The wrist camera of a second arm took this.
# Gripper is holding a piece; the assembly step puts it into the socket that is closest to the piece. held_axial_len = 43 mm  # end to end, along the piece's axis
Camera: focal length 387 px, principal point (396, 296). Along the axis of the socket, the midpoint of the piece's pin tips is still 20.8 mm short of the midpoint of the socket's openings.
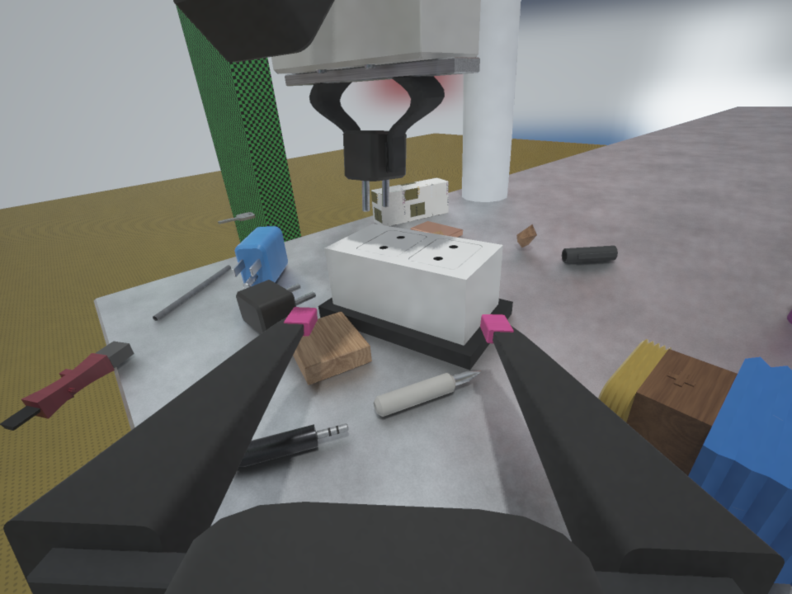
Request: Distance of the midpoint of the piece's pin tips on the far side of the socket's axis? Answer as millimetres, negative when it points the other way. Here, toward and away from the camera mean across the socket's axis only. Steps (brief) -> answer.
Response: Tip at (376, 208), socket at (392, 242)
Gap along the axis ≈ 20.8 mm
Pushed straight in, it lands at (378, 241)
Its miss has a component of 1.9 px to the far side
Scale that way ≈ 0.58 px/mm
Offset = 1.9 / 0.58 = 3.3 mm
Answer: 3.3
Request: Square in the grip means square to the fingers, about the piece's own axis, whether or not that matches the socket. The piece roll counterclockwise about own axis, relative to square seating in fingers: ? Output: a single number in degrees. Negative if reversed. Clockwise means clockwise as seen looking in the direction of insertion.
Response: 4
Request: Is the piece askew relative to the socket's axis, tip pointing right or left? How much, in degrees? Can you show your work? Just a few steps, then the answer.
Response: Tip at (376, 208)
30 mm back along its center line: (375, 156)
If it were straight, that would be at (371, 156)
The difference has a component of 4.0 px right
At about 1.76 px/mm, that's 4.0 / 1.76 = 2.3 mm
Its rear end leans asin(2.3 / 30) = 4° that way, so its tip points left
Answer: 4 deg left
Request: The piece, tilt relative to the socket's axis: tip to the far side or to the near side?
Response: Near side
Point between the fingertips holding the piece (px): (376, 169)
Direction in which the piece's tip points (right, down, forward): [-0.01, 0.92, 0.39]
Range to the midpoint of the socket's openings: 24.3 cm
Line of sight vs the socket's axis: 69 deg
